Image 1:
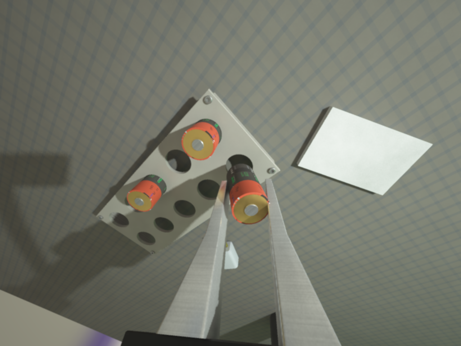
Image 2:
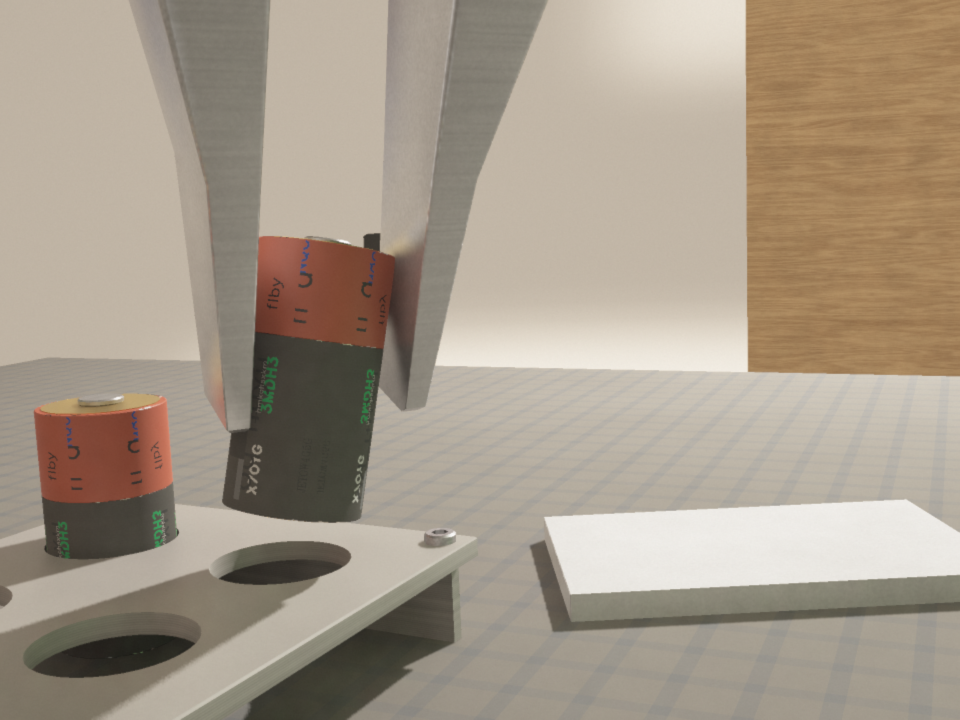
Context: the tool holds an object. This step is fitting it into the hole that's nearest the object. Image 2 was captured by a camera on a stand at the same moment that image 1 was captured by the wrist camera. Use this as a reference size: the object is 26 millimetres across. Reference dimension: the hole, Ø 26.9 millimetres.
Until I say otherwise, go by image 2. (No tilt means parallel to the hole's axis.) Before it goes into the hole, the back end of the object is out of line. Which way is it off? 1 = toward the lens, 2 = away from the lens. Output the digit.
2
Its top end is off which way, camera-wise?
Away from the camera.
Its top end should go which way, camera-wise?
Toward the camera.
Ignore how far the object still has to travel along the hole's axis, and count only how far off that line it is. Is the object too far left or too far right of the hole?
right
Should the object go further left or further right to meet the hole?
left
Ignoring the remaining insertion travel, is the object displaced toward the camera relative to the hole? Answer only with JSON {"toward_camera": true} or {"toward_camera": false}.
{"toward_camera": true}
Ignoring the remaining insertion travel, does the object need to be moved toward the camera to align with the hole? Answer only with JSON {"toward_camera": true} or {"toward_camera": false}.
{"toward_camera": false}
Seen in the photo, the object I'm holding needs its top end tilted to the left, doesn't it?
Yes
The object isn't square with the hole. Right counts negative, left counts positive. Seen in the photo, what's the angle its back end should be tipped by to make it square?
11°
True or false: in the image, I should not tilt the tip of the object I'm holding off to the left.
True
